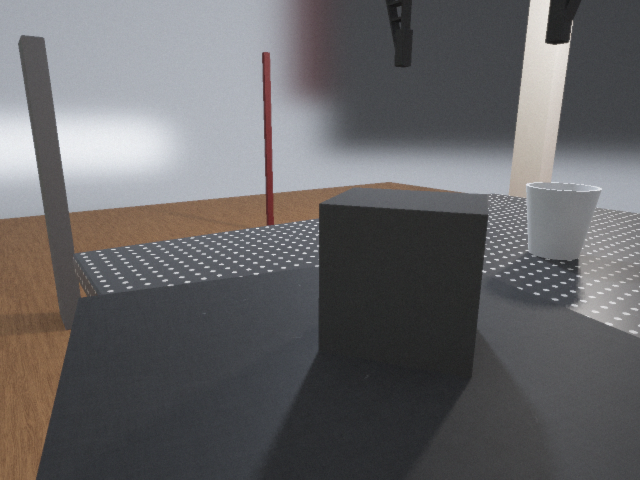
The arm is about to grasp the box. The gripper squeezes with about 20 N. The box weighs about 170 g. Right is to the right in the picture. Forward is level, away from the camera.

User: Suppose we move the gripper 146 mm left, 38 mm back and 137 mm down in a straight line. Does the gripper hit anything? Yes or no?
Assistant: No
